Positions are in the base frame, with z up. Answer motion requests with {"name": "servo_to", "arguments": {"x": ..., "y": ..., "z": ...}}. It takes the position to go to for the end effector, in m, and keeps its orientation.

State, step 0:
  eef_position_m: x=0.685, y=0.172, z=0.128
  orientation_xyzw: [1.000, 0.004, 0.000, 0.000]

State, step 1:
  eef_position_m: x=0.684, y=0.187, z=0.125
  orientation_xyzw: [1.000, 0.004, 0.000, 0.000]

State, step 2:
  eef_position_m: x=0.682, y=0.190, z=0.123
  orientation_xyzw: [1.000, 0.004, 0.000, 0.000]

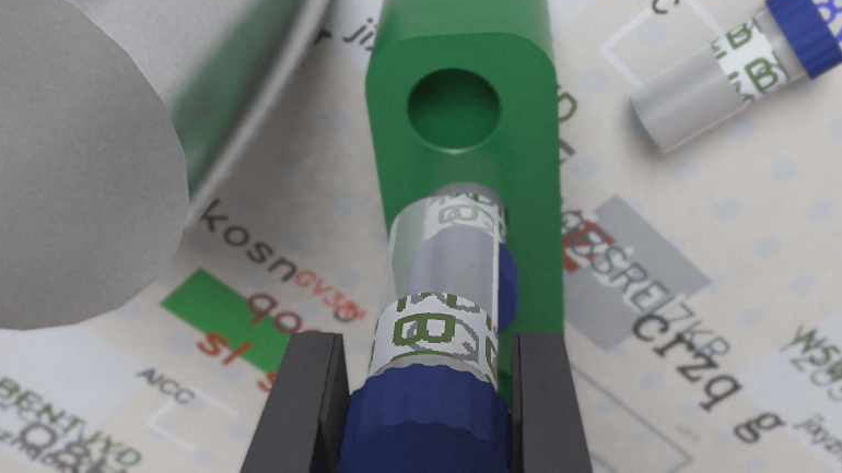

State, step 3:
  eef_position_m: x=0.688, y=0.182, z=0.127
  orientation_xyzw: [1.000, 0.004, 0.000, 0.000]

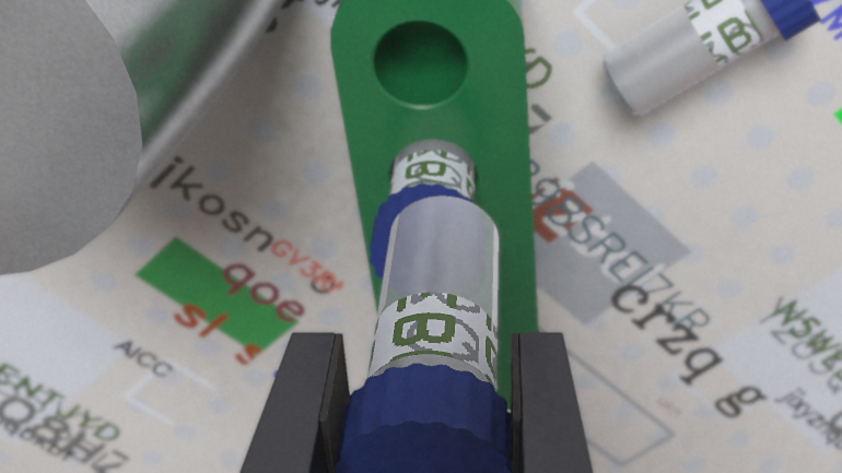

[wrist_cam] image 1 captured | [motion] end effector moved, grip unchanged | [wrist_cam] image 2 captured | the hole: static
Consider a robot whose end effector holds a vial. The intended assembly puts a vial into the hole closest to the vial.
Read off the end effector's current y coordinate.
0.182

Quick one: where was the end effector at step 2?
x=0.682, y=0.190, z=0.123
